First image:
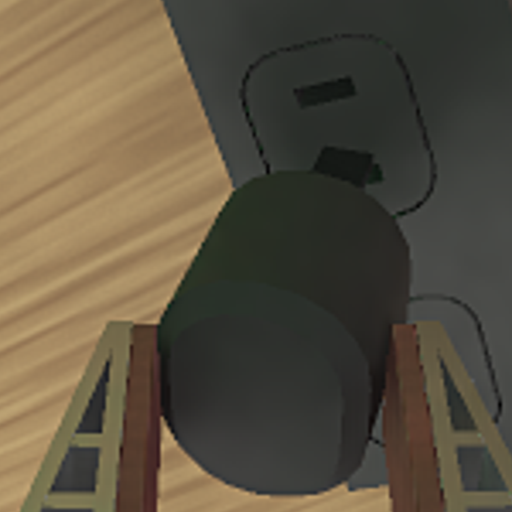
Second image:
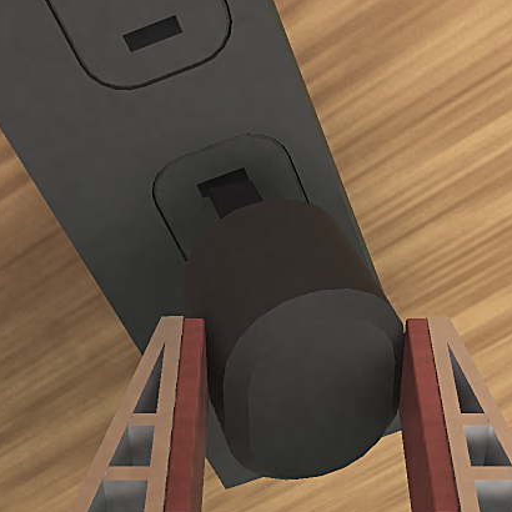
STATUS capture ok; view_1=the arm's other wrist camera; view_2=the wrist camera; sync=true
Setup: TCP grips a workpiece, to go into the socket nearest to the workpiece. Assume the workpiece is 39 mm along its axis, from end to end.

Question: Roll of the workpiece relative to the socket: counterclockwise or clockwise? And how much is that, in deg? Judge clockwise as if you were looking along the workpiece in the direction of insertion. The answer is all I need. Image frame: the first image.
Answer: 19° clockwise
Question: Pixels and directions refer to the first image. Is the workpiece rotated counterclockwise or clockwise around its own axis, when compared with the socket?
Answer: clockwise
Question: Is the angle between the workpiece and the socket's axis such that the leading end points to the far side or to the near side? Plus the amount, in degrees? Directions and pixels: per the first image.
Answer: 5° to the near side
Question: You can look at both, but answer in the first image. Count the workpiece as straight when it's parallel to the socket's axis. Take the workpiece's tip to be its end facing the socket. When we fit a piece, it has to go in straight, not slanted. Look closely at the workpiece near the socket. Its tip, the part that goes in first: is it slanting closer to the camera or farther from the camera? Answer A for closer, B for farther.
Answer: A
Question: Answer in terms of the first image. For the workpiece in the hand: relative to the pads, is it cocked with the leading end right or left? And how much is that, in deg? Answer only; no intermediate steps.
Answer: 18° right
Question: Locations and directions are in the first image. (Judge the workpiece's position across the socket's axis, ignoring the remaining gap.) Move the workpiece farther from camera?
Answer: No
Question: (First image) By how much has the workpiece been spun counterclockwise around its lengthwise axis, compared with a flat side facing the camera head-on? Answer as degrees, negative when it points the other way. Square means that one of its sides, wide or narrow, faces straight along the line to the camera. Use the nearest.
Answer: 17
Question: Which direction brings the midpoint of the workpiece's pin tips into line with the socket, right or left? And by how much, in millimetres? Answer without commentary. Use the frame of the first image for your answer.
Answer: 2 mm left
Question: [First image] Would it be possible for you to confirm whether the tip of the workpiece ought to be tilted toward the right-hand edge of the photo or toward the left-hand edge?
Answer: It ought to be tilted toward the left-hand edge.
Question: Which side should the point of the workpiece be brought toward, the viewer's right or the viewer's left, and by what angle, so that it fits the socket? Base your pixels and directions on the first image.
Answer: The viewer's left, 9°
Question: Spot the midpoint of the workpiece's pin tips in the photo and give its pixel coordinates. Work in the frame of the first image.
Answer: (347, 196)
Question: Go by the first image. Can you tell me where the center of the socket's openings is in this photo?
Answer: (339, 136)
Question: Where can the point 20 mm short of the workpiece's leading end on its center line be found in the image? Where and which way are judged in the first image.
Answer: (305, 294)
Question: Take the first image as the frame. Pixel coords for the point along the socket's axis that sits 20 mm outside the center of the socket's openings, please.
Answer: (325, 217)
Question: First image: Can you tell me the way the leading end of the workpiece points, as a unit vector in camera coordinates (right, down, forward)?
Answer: [0.30, -0.59, 0.75]
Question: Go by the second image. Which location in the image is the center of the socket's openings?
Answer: (237, 213)
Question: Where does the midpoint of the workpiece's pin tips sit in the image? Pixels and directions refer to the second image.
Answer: (231, 224)
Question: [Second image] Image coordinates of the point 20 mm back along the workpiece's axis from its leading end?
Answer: (272, 305)
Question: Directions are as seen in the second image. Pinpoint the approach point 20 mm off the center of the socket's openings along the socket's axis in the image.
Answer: (255, 300)
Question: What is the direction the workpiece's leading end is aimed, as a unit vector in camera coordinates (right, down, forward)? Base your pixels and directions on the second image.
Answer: [-0.30, -0.56, 0.77]
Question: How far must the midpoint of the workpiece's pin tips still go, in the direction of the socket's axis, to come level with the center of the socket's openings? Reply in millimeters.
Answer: 8 mm
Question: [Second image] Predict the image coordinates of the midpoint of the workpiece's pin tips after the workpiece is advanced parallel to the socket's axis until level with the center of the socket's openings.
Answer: (225, 192)
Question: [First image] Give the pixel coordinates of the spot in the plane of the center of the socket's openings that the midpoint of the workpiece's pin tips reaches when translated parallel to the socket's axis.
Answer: (352, 165)
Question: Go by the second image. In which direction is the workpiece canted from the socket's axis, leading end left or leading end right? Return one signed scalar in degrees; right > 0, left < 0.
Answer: -10
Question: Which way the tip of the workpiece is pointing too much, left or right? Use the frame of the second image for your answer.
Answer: It points too much to the left.
